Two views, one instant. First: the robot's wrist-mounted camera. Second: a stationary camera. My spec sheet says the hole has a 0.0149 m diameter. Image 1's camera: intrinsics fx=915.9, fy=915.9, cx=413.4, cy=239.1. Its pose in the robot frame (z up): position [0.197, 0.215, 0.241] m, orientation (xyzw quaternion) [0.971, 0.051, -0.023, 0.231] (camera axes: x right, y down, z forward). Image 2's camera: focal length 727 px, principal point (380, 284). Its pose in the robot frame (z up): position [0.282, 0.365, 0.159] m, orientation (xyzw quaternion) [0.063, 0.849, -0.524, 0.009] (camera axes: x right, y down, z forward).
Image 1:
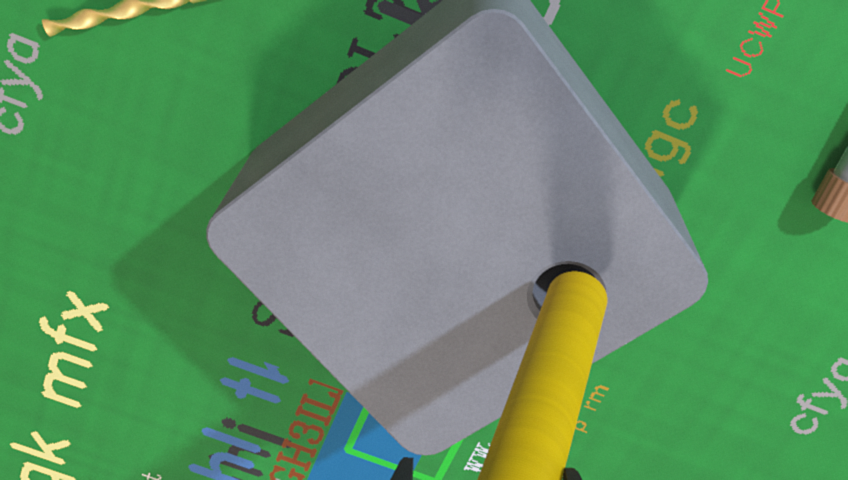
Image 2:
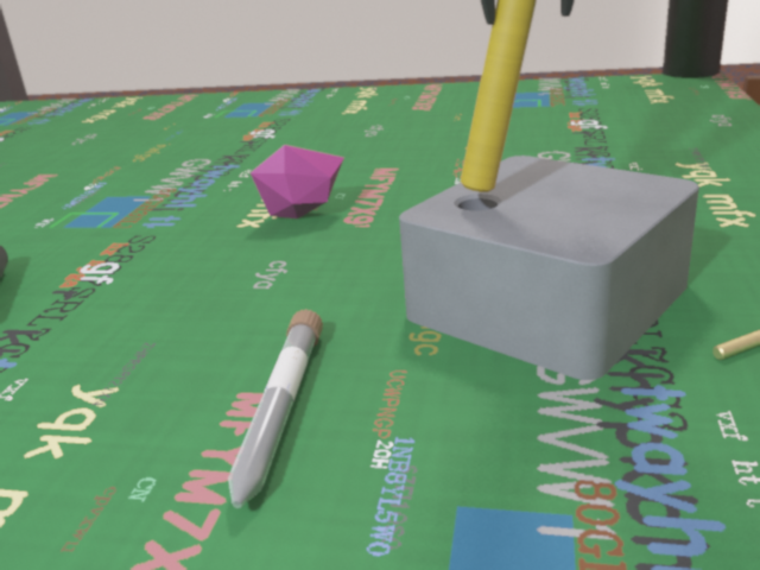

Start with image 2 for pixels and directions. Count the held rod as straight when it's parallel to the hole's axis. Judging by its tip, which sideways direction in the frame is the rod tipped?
Left
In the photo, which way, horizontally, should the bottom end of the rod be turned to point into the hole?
Right
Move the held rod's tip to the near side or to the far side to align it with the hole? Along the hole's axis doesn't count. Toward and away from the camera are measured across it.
far side
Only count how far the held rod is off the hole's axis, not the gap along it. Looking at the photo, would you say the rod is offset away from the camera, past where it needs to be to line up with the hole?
No
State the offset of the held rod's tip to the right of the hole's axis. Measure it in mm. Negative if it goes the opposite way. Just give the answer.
-0.2
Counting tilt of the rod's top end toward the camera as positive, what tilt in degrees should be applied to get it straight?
6°
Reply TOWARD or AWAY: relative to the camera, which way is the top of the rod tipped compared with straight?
AWAY
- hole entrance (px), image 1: (566, 295)
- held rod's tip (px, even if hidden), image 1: (578, 294)
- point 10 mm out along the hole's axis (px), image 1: (570, 319)
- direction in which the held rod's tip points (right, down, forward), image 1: [0.31, -0.45, 0.84]
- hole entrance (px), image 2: (477, 202)
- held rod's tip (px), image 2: (476, 188)
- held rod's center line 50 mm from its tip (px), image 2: (507, 44)
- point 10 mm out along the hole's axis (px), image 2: (477, 176)
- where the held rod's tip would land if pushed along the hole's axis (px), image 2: (477, 206)
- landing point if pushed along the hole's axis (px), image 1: (575, 278)
